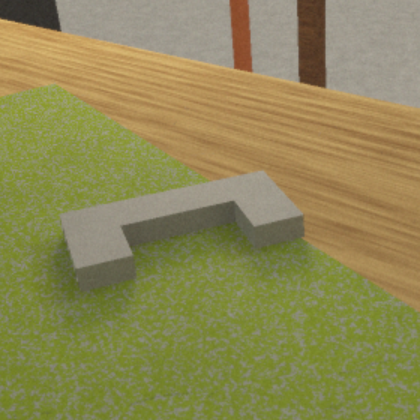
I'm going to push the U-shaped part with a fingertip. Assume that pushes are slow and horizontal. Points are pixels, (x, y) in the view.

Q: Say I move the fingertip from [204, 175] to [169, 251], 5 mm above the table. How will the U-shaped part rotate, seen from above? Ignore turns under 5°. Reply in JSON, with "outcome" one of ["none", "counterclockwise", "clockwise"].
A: {"outcome": "clockwise"}
